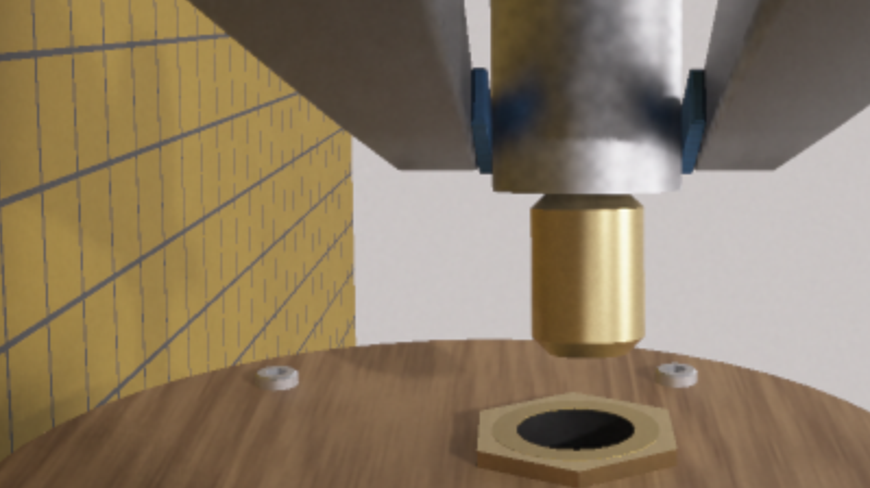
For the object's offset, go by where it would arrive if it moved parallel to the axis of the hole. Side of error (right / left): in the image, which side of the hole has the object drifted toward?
Right
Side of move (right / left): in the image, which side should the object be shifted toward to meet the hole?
Left
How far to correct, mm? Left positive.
1.1 mm
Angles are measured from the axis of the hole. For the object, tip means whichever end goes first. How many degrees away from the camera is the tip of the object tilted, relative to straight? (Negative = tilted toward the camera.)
-10°
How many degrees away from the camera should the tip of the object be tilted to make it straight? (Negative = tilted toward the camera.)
10°
